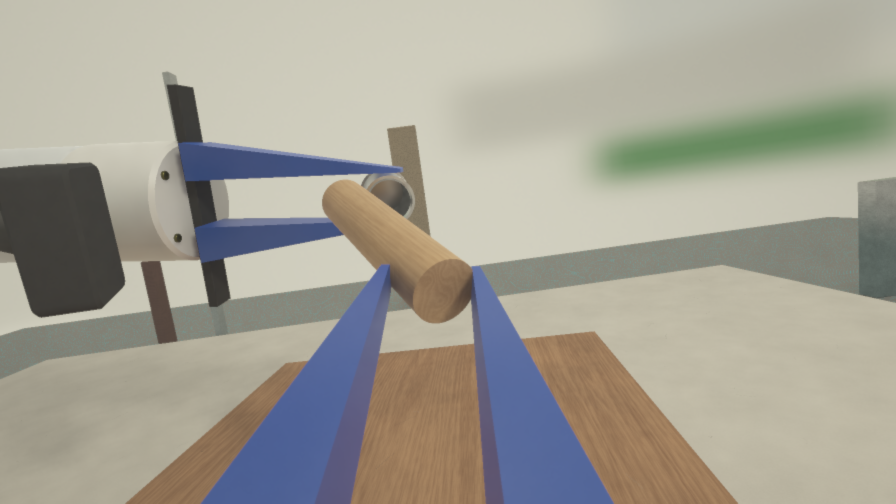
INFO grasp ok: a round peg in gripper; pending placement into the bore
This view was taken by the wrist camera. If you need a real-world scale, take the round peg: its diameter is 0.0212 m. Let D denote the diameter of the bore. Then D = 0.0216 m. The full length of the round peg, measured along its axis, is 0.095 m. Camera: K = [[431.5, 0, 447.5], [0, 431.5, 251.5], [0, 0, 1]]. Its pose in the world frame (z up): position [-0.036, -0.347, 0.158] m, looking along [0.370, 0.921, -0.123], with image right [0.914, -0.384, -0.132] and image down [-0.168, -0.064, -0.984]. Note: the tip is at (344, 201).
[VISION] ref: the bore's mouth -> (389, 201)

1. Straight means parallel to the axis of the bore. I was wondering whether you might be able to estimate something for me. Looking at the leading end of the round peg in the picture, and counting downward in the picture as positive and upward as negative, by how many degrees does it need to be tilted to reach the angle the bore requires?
+10°

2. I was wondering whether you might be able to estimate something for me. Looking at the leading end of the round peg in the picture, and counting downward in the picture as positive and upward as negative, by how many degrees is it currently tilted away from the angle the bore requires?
-10°

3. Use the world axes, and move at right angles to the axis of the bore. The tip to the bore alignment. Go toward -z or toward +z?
-z

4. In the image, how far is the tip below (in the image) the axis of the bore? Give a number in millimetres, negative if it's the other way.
-2.5

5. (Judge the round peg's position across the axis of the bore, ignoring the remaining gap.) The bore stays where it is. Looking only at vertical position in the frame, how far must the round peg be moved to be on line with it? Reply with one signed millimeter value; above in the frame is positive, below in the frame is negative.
-2.5 mm

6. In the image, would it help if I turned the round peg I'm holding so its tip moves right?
Yes

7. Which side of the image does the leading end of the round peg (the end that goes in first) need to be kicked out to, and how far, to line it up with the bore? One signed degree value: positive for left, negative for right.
-18°

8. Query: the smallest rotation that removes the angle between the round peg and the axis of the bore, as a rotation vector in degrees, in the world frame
[-11, 5, -17]

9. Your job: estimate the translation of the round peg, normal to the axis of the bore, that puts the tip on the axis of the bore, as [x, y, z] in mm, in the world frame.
[21.5, -3.8, -4.8]
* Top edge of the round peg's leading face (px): (344, 179)
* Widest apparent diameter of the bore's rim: 42 px
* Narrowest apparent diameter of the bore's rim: 41 px
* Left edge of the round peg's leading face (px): (321, 204)
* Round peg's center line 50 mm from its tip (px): (385, 238)
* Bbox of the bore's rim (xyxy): [368, 180, 410, 221]
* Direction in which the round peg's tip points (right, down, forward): [-0.50, -0.37, 0.78]

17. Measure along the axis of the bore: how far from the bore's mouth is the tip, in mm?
Can't tell exactly when looking along the axis: roughly 11 to 35 mm. A look from the side would help.
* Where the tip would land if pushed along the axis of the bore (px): (345, 197)
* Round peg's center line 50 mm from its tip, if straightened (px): (341, 220)
